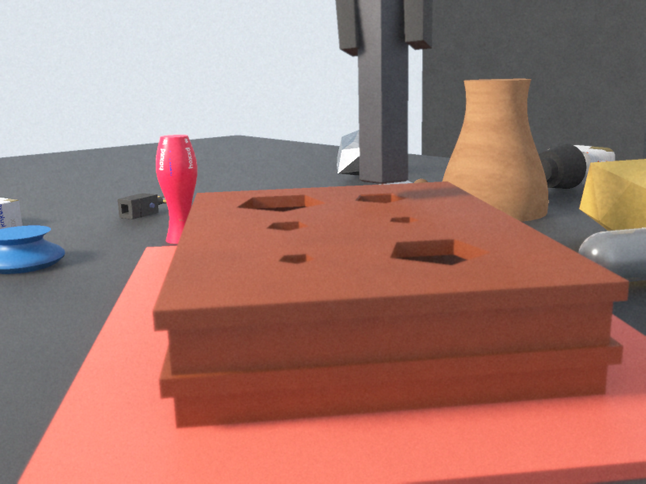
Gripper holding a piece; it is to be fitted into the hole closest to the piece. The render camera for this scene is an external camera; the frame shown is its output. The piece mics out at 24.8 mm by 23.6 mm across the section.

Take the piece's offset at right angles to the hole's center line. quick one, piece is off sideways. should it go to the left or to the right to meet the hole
to the left

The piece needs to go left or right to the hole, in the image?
Left
